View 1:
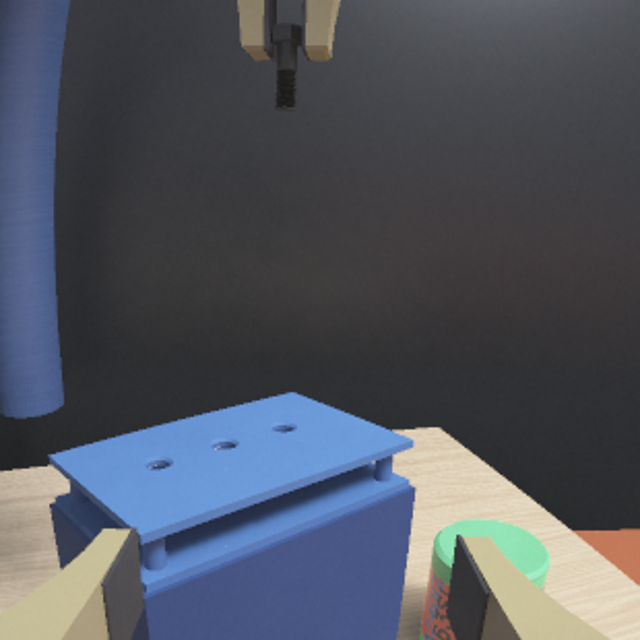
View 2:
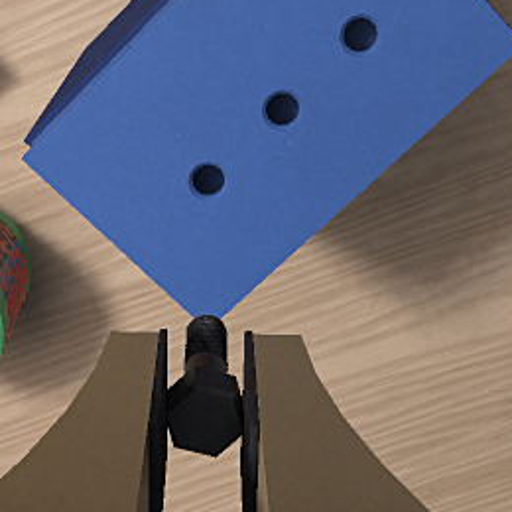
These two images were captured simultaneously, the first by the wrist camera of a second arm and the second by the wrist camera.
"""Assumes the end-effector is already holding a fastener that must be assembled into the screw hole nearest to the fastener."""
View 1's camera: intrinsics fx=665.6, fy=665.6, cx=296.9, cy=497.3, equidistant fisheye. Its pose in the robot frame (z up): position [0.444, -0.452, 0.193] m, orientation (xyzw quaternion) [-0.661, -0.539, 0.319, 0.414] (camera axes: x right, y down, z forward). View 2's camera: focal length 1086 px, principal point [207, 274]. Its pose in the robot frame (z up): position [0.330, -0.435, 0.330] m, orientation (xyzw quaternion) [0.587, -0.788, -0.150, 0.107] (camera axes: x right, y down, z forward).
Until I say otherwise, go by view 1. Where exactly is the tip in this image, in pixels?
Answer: [285, 109]

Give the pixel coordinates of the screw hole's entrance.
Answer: [282, 426]

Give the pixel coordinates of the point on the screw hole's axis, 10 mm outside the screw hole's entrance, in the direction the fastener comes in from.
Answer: [283, 392]

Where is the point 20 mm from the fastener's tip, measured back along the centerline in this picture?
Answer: [287, 32]

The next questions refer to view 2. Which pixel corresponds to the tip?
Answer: [206, 332]

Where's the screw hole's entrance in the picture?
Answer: [208, 181]

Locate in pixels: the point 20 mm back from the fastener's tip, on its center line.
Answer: [205, 415]

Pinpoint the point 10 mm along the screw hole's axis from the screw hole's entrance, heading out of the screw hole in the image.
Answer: [208, 196]

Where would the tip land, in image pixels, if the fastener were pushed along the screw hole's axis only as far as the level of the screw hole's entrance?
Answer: [210, 150]

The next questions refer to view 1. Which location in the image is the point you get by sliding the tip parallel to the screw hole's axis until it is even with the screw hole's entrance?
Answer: [279, 435]

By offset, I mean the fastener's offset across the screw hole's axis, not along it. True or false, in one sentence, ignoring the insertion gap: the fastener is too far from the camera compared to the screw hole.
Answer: False, it is not too far from the camera.

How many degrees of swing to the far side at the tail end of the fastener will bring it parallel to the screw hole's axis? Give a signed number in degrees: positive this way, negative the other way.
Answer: -1

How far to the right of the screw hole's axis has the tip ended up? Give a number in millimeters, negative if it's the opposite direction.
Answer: -0.9

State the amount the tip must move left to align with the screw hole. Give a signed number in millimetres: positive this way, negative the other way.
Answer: -0.9
